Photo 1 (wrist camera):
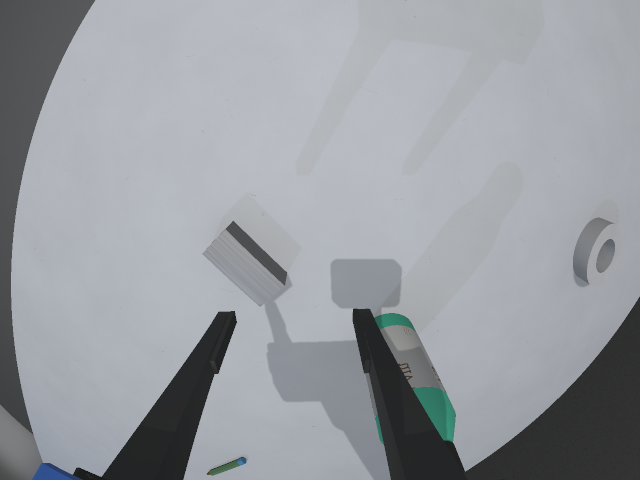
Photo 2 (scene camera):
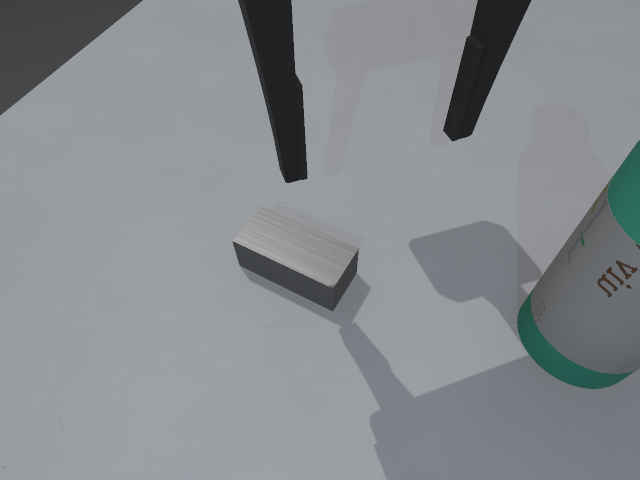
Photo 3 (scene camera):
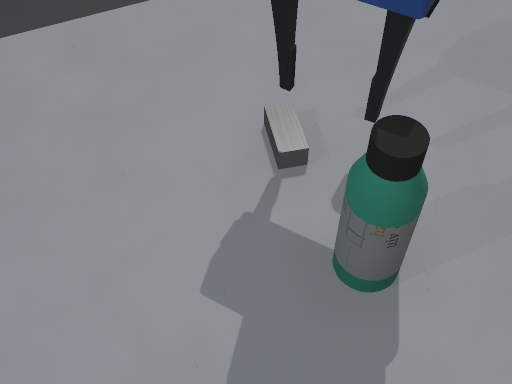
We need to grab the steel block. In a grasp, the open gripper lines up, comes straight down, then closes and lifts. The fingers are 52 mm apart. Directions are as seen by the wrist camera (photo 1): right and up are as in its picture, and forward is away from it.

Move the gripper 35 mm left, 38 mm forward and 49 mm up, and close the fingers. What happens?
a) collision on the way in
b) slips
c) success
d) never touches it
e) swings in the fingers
d

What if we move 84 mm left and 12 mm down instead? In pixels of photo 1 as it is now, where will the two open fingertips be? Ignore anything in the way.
(99, 324) and (176, 332)

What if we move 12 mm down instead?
(237, 340) and (351, 339)
